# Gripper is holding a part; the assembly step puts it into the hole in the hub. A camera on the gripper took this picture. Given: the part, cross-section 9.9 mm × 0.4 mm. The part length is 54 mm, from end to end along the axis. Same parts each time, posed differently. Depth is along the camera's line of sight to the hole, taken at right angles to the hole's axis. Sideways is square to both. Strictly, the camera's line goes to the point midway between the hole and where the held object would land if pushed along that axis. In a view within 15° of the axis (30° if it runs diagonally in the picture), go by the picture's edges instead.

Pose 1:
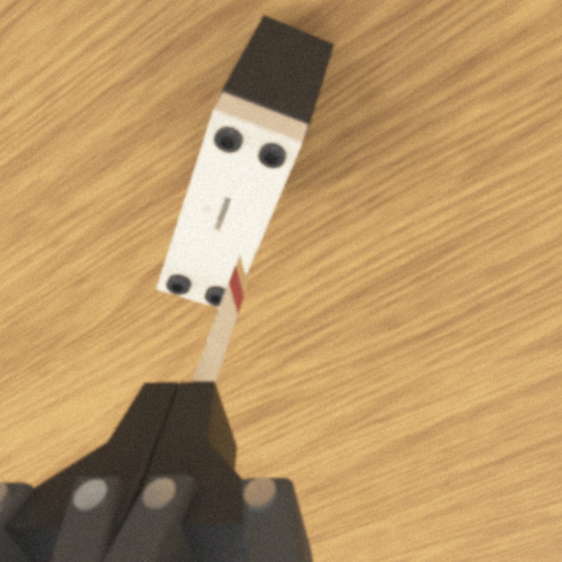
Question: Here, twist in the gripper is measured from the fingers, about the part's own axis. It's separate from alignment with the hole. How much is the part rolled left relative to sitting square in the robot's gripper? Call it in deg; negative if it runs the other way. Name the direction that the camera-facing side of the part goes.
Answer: 0
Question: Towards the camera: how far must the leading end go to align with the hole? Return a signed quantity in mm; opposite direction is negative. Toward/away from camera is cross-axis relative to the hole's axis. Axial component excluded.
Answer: +6.3
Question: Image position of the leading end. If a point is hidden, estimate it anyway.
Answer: [243, 269]
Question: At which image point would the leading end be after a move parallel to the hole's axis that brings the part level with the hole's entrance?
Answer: [252, 244]

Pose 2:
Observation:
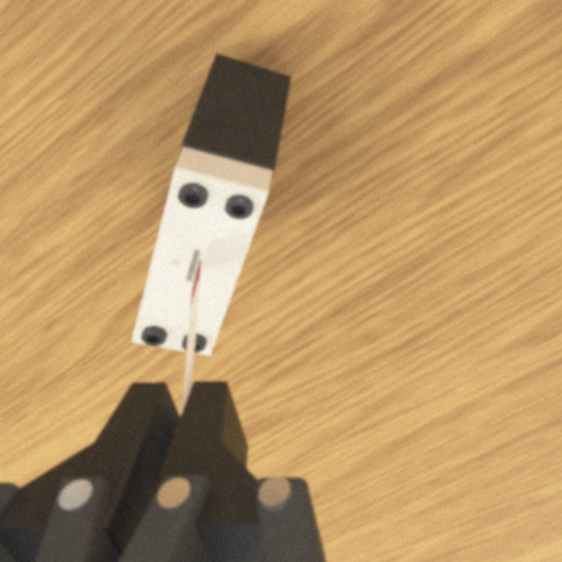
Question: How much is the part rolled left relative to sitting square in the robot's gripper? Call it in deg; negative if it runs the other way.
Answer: -24
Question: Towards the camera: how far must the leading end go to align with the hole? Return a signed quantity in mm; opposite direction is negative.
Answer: -3.6
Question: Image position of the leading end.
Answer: [197, 261]
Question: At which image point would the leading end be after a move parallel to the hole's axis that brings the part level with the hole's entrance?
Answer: [199, 256]

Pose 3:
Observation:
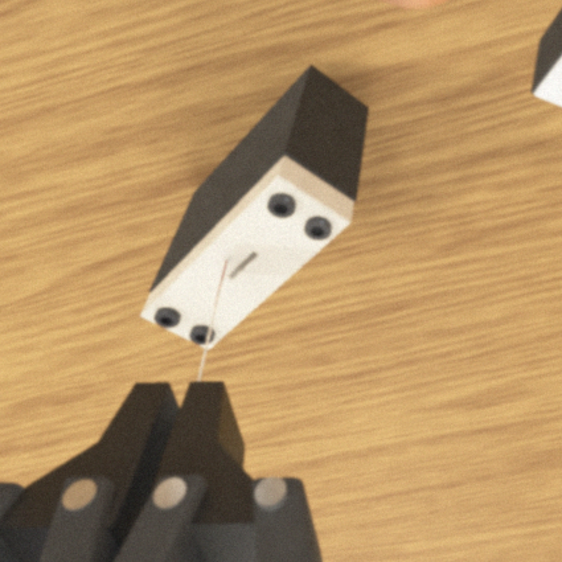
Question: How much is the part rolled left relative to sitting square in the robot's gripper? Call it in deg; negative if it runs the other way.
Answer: -22
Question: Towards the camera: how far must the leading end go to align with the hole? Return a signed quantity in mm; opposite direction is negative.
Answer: -1.4
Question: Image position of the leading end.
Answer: [226, 261]
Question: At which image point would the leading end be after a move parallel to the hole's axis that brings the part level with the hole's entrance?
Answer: [227, 257]

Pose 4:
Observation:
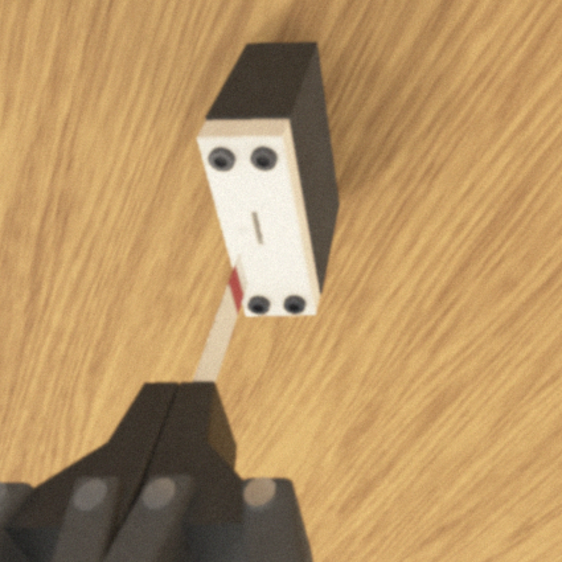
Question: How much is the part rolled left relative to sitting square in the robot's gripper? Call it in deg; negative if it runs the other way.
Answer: 0
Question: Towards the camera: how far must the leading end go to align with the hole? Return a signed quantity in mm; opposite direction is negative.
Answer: 0.0
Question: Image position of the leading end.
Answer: [243, 269]
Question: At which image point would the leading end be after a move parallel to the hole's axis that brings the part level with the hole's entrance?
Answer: [257, 229]

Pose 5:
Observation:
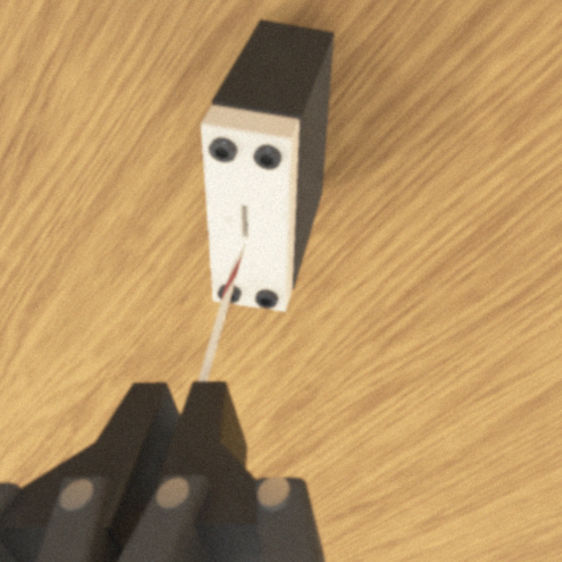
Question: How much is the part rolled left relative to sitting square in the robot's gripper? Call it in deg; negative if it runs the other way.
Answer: -31
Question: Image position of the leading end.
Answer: [238, 255]
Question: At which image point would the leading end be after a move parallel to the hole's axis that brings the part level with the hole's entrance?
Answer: [251, 223]

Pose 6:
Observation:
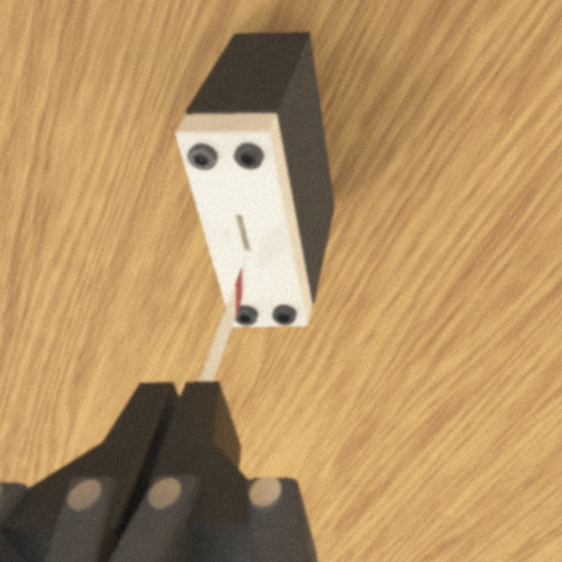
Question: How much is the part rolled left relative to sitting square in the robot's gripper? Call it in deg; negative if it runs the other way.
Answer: -11
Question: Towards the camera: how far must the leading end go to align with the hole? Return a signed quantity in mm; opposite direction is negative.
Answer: +8.1
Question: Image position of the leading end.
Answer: [245, 271]
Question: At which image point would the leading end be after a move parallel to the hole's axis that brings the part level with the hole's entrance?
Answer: [249, 261]

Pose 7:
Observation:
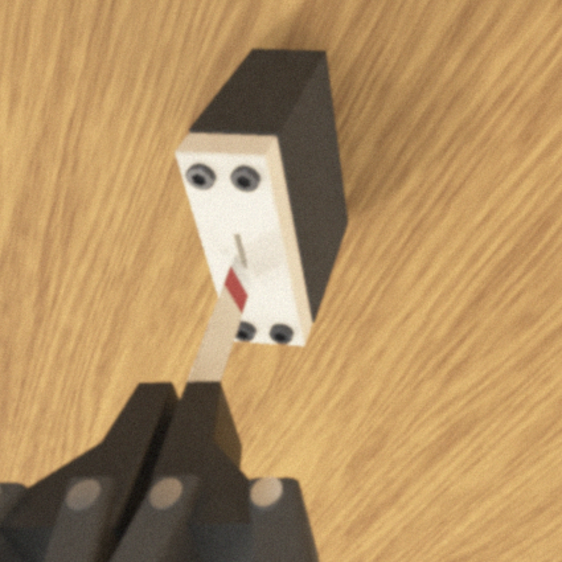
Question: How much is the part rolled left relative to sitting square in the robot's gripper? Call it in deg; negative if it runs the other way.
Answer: +13
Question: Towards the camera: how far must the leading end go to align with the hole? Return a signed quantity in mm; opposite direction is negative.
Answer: +3.5
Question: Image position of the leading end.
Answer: [243, 269]
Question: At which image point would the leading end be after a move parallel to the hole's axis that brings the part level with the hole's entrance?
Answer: [245, 265]

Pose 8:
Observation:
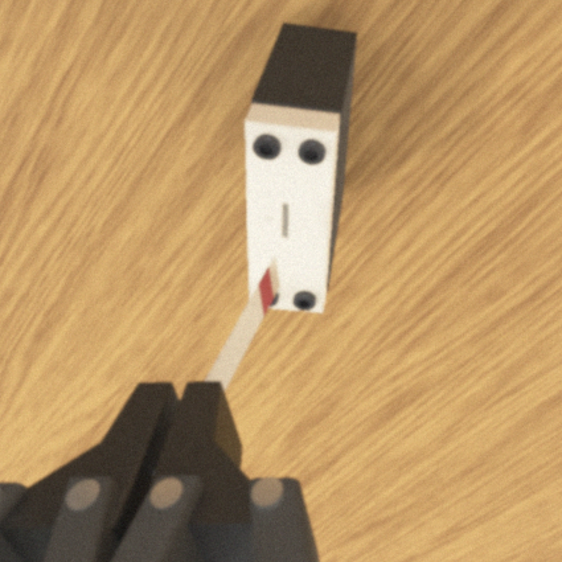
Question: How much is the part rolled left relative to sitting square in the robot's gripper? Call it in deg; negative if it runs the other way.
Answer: -3
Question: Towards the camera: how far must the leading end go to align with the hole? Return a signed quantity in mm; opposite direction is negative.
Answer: +5.8
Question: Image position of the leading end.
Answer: [277, 270]
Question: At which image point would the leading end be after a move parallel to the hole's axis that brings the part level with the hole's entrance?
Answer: [285, 239]
